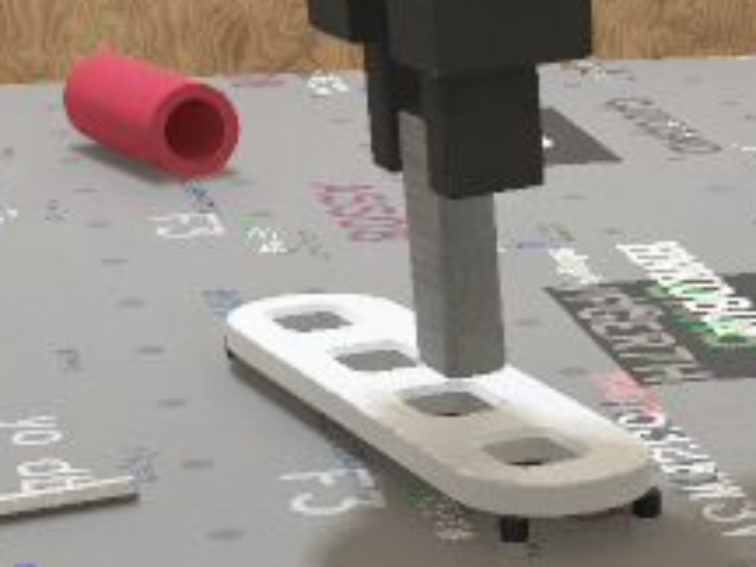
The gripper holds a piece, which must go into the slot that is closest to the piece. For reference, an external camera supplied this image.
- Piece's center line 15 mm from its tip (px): (456, 287)
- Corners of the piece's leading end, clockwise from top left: (418, 361), (472, 351), (506, 370), (452, 381)
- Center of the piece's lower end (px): (462, 366)
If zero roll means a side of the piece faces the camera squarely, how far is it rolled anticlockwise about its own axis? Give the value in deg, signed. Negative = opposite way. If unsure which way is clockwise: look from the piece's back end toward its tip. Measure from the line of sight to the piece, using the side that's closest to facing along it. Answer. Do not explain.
+24
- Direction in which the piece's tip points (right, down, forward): [0.02, 0.94, 0.35]
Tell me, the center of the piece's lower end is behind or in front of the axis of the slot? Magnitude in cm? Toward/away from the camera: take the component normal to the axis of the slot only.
Unclear from this view: somewhere between 1.00 cm in front and 0.00 cm. A closer look or another angle would help.
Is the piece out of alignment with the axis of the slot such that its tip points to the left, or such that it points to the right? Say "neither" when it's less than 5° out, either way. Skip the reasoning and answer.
neither
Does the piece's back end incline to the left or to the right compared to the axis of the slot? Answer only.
Left
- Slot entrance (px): (451, 398)
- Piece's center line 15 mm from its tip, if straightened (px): (459, 287)
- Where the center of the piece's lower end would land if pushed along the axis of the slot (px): (463, 405)
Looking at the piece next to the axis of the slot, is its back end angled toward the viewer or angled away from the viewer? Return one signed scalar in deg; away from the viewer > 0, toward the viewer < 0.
-1
